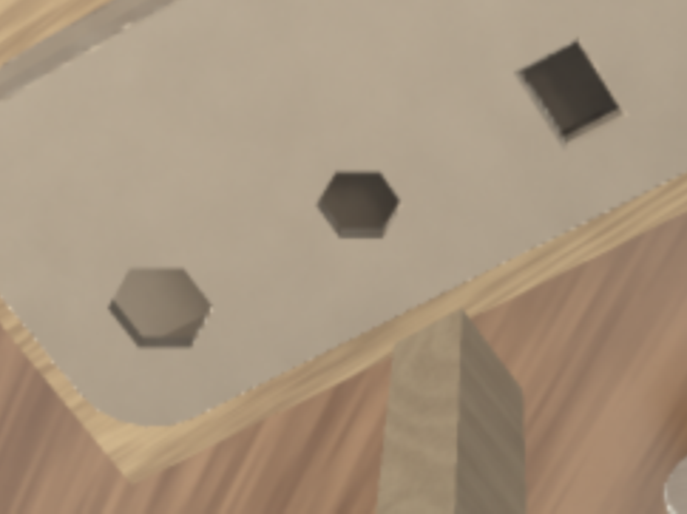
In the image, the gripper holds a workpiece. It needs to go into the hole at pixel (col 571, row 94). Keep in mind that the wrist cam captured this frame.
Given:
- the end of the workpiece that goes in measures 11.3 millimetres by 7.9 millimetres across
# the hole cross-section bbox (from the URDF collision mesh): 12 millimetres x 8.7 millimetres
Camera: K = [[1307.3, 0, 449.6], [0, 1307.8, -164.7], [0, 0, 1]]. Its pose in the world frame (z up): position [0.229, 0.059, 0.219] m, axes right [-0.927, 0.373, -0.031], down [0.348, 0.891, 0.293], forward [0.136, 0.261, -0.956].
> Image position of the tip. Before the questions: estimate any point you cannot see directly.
(458, 365)

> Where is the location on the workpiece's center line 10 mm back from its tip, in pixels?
(456, 439)

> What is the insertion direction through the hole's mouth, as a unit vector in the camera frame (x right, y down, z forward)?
[0.03, -0.29, 0.96]

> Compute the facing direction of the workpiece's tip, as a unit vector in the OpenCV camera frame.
[0.03, -0.29, 0.96]

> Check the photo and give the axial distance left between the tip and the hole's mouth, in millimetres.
43

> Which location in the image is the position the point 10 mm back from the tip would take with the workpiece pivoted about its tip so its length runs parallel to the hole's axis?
(456, 439)

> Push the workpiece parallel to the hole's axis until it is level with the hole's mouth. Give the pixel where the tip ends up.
(466, 142)

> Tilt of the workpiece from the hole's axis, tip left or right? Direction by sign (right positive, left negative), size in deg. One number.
0

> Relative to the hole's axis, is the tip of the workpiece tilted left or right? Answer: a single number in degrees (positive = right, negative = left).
0

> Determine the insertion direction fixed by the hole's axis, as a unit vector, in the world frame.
[0.00, 0.00, -1.00]

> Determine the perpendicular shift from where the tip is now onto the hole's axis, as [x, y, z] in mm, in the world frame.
[-15.1, -1.6, 0.0]

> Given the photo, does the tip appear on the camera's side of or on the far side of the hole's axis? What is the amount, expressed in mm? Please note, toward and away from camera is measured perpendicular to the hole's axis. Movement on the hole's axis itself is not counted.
6 mm to the far side

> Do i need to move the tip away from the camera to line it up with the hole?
no

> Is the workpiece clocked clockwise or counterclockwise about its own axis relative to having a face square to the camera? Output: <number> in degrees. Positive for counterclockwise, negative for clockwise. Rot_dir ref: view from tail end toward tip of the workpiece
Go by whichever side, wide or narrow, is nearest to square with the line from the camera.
34

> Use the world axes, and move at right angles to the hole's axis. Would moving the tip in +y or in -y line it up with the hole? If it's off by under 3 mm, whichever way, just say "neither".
neither
